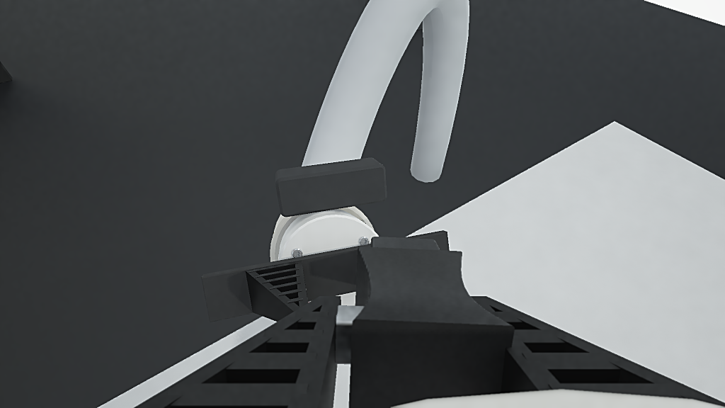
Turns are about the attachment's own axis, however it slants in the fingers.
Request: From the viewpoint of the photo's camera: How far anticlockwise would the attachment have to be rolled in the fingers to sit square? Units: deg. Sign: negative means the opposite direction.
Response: +3
